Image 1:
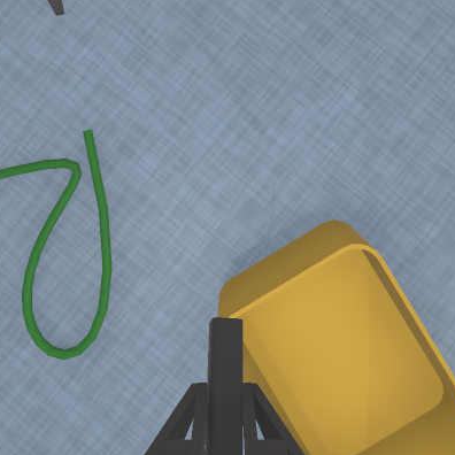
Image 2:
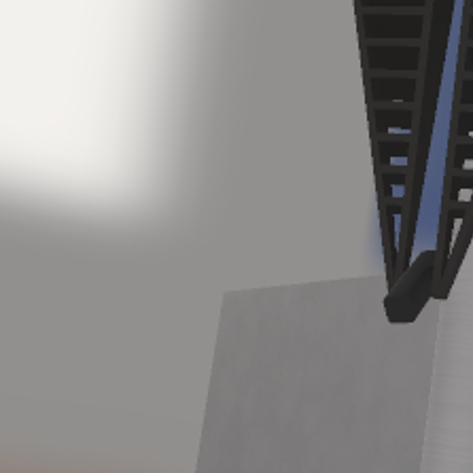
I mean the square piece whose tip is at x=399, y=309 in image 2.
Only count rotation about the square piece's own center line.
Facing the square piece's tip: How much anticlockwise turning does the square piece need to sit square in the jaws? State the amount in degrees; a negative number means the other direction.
-11
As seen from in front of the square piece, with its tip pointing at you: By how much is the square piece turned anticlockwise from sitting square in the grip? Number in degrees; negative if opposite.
11
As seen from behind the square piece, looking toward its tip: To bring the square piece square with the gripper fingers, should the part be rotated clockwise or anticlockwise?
anticlockwise
